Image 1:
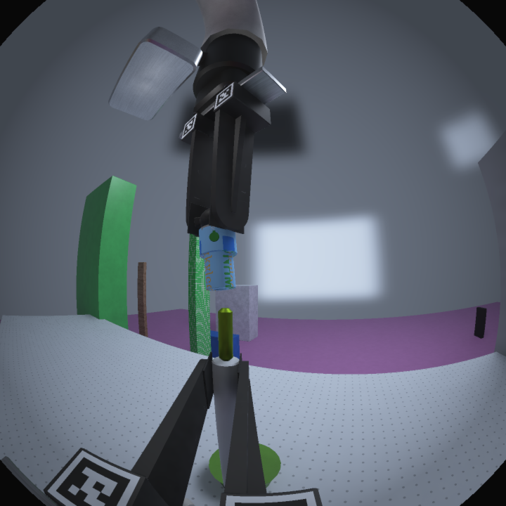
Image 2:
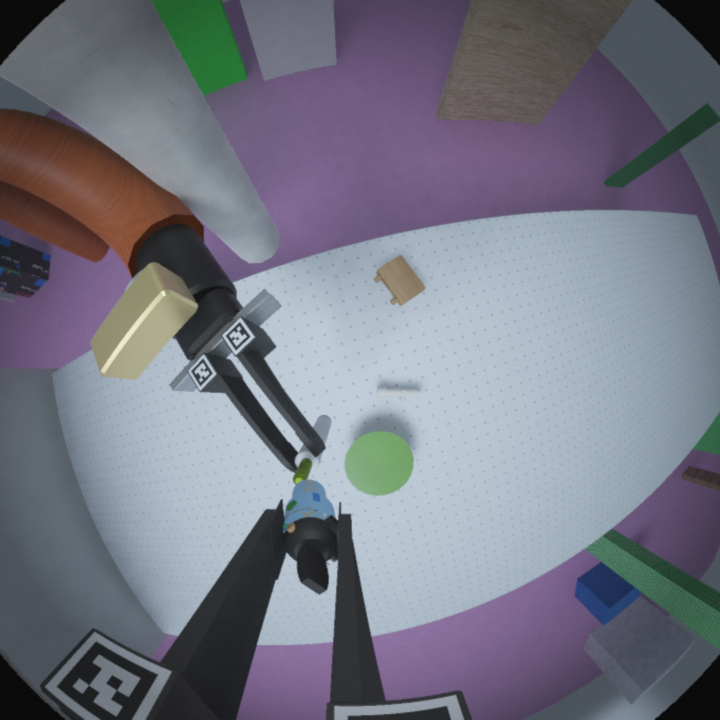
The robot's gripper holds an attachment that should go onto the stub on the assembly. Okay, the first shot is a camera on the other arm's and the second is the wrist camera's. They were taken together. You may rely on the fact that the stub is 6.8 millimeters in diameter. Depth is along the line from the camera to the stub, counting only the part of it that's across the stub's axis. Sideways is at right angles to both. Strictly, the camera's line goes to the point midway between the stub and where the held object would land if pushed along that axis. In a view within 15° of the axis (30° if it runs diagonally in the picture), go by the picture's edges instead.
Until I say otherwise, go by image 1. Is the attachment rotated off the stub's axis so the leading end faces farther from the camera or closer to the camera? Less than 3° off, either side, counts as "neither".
Closer

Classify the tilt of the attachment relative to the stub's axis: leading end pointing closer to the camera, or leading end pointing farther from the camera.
Closer
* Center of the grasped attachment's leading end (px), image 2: [309, 494]
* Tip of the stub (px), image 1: [225, 308]
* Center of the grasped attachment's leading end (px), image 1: [221, 289]
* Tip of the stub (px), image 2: [299, 481]
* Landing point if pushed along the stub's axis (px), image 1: [221, 306]
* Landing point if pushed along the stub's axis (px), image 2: [311, 486]
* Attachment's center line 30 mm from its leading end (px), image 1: [217, 231]
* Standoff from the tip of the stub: 8.7 mm
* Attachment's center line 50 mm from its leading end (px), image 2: [312, 567]
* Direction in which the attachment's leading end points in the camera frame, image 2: [-0.18, 0.00, 0.98]

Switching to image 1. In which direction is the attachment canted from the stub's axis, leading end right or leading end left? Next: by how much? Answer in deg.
Right, 5°

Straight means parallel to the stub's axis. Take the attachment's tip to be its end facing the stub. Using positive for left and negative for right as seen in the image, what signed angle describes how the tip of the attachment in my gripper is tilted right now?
-5°
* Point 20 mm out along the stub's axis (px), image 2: [290, 500]

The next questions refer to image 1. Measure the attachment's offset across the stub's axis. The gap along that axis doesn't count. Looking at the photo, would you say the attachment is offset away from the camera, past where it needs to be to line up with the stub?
Yes

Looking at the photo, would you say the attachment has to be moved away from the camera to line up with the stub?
No

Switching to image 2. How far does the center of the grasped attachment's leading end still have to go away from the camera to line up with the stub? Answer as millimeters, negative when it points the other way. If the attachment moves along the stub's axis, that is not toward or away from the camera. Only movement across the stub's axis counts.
-0.1
